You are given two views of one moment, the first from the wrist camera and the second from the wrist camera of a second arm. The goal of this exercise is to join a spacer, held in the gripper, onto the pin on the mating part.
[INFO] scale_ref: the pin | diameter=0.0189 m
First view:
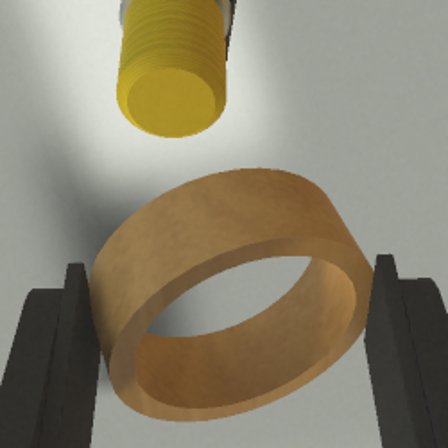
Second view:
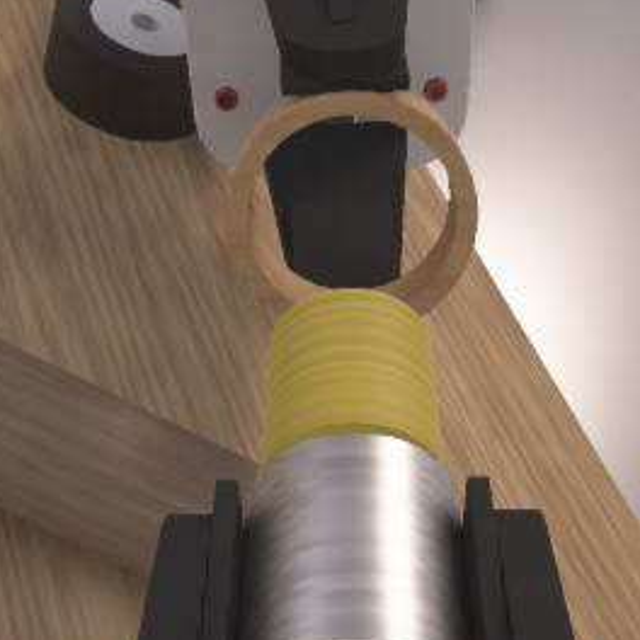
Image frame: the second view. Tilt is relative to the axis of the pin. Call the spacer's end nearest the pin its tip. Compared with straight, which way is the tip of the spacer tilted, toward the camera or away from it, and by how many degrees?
Toward the camera, 18°
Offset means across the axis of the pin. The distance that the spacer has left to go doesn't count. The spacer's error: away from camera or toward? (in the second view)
Away from the camera.
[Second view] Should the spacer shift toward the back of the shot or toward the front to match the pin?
Toward the front
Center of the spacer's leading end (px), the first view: [216, 267]
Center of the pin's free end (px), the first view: [171, 104]
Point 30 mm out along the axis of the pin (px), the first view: [165, 237]
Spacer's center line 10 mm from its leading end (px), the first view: [241, 322]
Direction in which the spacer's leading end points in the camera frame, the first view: [-0.32, -0.67, 0.67]
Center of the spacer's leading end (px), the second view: [351, 221]
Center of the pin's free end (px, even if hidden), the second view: [350, 342]
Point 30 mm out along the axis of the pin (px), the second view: [347, 199]
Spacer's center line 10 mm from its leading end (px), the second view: [351, 202]
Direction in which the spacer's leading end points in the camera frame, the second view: [-0.01, 0.42, -0.91]
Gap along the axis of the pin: 35.3 mm
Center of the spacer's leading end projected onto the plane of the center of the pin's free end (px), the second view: [355, 387]
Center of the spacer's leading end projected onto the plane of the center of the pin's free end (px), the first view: [214, 105]
